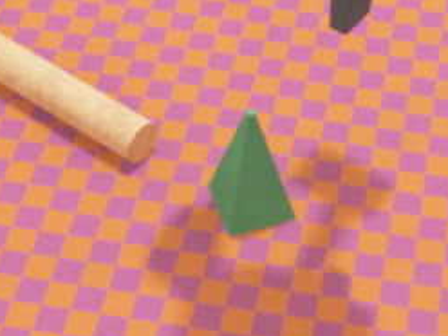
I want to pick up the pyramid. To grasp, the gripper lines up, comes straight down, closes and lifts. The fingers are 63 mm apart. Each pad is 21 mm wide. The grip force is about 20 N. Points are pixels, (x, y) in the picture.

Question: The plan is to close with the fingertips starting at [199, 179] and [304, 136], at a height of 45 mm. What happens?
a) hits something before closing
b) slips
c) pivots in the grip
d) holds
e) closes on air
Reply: d
